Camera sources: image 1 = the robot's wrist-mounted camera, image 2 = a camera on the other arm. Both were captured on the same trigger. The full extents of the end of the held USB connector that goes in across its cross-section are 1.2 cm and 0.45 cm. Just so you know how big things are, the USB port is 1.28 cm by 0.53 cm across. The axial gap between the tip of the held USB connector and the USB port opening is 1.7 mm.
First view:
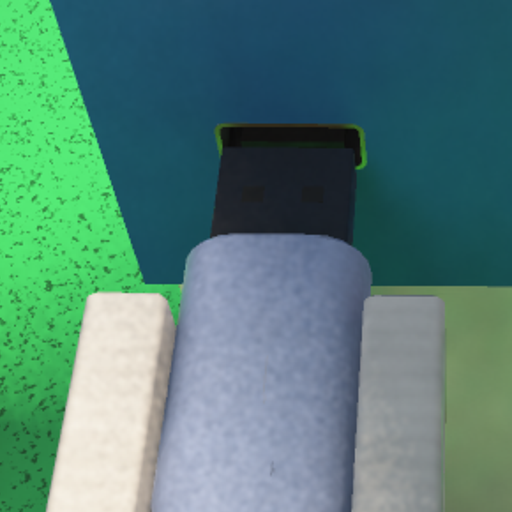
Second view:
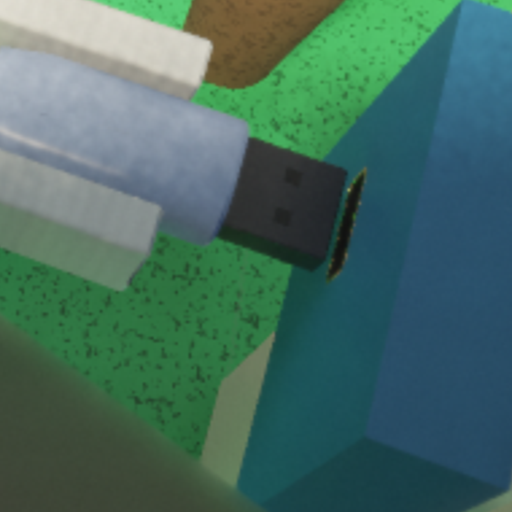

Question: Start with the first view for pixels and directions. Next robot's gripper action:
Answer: It's lined up and straight, so slide it straight in.
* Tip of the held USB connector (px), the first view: (290, 162)
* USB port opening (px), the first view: (291, 146)
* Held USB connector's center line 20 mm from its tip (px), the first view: (272, 343)
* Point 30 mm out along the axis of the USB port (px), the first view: (264, 426)
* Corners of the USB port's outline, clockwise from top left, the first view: (218, 126), (358, 127), (362, 166), (226, 165)
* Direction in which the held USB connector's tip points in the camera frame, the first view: [0.01, -0.85, 0.53]
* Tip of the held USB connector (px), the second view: (331, 221)
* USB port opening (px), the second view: (346, 225)
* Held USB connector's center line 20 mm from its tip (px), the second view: (161, 161)
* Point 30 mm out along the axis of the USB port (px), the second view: (93, 136)
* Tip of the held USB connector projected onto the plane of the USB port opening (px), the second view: (346, 226)
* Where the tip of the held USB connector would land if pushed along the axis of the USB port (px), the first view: (291, 148)
